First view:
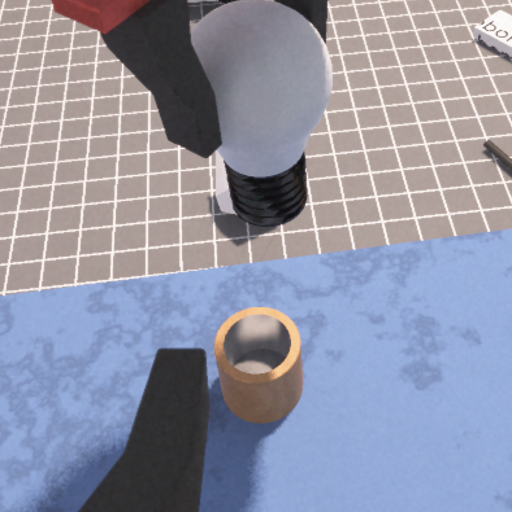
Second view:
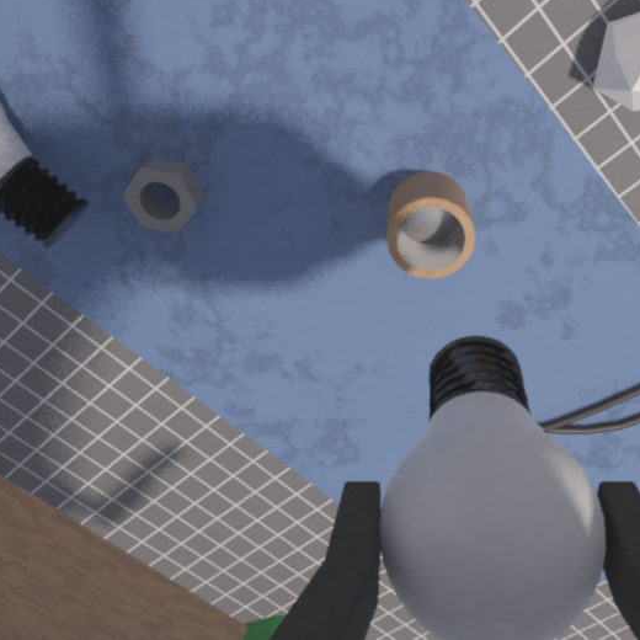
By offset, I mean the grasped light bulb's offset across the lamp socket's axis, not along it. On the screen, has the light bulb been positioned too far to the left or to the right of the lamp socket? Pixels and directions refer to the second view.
It has been positioned too far to the right.
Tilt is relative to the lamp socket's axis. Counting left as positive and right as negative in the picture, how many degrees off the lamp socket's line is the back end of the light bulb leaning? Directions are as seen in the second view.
2°
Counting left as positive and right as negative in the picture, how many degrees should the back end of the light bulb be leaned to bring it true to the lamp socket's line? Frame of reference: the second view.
-2°
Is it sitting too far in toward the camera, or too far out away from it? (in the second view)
Too far out away from it
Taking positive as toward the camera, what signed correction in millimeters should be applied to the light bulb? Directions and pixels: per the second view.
+6.3 mm
